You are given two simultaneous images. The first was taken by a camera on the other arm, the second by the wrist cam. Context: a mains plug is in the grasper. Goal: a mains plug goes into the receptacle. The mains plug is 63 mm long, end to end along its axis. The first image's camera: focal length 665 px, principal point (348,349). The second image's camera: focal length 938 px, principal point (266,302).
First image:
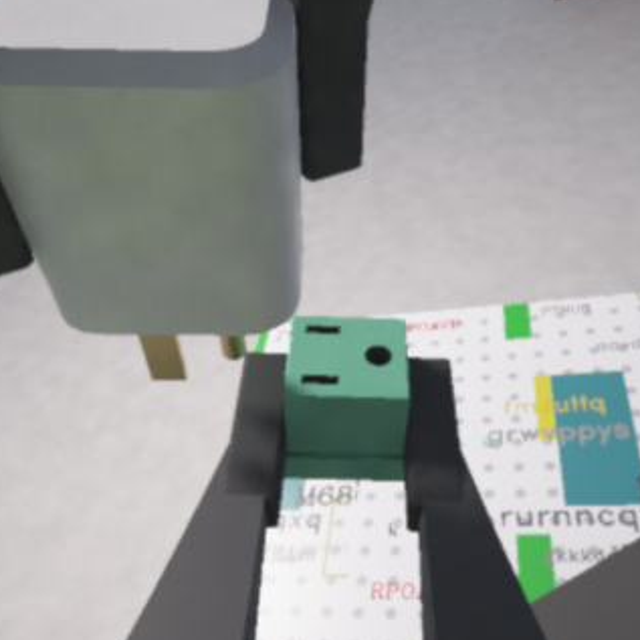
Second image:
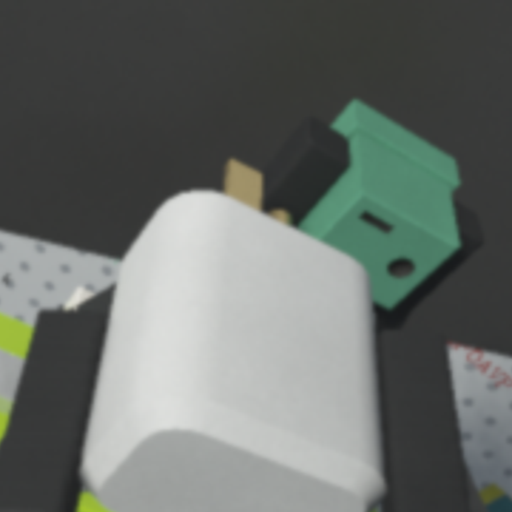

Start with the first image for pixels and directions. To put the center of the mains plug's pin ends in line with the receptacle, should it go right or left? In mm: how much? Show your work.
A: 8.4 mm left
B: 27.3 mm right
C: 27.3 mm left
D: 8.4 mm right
Tip at (203,352), receptacle at (348,354)
Gap along the axis ≈ 1.9 mm
Pushed straight in, it lands at (204,358)
Its miss has a component of 142.9 px left
Scale that way ≈ 5.23 px/mm
Offset = 142.9 / 5.23 = 27.3 mm
Final answer: B
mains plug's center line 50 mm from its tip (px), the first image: (149,104)
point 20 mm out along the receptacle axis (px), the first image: (350,278)
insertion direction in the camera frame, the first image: [-0.02, 0.66, 0.75]
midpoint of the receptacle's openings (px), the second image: (376,255)
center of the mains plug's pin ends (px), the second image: (250,204)
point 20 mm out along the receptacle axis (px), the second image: (383,331)
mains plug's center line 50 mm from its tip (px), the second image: (236,427)
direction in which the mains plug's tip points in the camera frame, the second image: [0.03, -0.71, 0.70]
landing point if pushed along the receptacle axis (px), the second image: (251,198)
